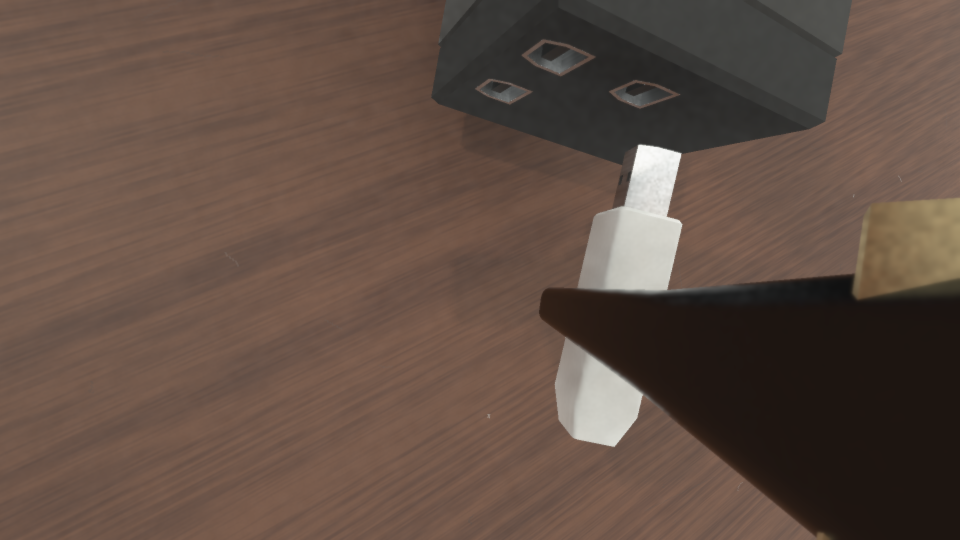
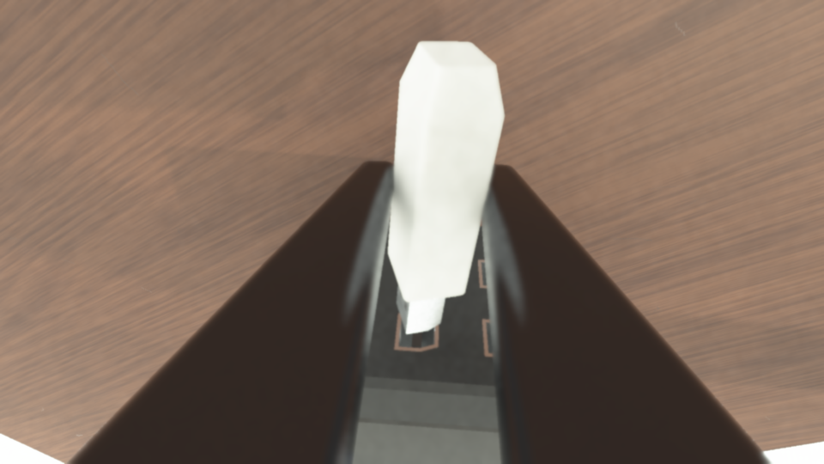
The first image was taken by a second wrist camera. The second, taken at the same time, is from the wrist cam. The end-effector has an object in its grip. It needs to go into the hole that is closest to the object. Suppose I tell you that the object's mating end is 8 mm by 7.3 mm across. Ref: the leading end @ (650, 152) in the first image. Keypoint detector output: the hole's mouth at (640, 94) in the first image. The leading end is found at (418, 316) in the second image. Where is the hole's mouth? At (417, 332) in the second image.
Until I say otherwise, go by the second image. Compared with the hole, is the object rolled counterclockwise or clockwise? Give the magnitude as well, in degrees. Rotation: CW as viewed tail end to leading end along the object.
Counterclockwise, 19 degrees
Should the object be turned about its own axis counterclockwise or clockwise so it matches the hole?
Clockwise
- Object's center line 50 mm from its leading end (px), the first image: (587, 422)
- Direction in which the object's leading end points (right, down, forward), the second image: [-0.08, 0.78, 0.63]
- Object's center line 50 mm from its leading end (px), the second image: (453, 68)
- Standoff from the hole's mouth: 12 mm
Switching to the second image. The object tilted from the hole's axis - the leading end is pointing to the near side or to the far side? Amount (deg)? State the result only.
Near side, 1 degree
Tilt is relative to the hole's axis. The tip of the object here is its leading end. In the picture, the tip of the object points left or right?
left
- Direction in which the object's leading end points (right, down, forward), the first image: [0.23, -0.97, 0.00]
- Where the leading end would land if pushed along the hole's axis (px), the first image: (663, 85)
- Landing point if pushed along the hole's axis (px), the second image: (416, 352)
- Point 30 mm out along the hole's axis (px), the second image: (424, 230)
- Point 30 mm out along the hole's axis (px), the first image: (612, 248)
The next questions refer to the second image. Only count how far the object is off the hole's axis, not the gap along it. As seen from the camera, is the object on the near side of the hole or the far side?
near
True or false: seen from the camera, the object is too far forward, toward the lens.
True
